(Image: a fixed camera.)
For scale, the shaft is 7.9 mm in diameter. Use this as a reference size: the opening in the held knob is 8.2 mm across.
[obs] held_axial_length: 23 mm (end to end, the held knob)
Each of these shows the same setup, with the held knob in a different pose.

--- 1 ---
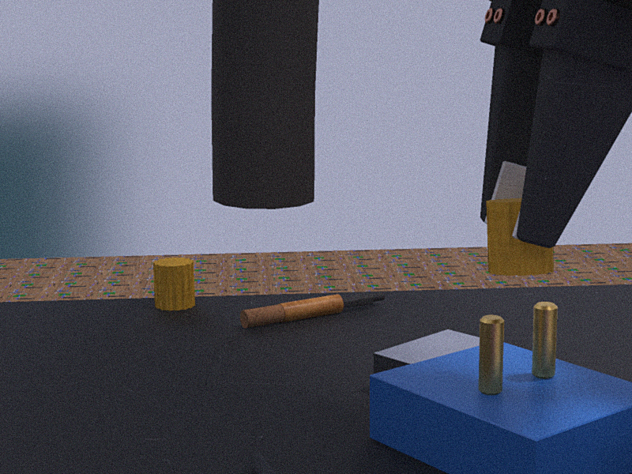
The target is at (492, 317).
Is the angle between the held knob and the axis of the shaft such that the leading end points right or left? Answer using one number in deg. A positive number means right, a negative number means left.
+3

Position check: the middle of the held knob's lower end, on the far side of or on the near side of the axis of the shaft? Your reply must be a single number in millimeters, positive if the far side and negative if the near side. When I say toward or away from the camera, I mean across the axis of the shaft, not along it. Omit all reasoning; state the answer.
-6
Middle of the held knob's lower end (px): (520, 271)

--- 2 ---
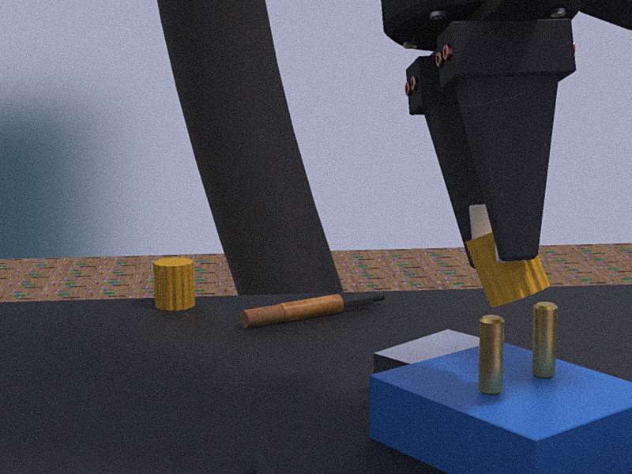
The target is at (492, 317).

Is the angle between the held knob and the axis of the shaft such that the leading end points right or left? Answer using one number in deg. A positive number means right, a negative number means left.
+22

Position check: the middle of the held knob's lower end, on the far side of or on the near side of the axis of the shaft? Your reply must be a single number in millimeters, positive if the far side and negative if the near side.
+2
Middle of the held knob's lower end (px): (520, 296)
